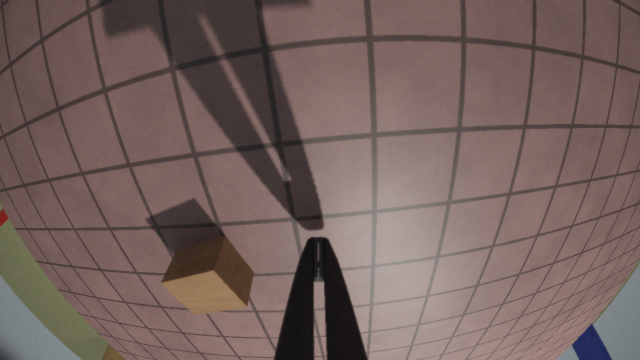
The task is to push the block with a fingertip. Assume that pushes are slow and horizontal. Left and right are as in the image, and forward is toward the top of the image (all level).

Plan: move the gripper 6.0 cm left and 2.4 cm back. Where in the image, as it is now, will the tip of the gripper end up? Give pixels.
(229, 264)

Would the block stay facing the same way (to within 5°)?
Yes.

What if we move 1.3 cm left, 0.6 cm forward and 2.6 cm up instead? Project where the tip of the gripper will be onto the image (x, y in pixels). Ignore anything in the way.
(293, 264)

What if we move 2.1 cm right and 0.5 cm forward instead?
(352, 233)
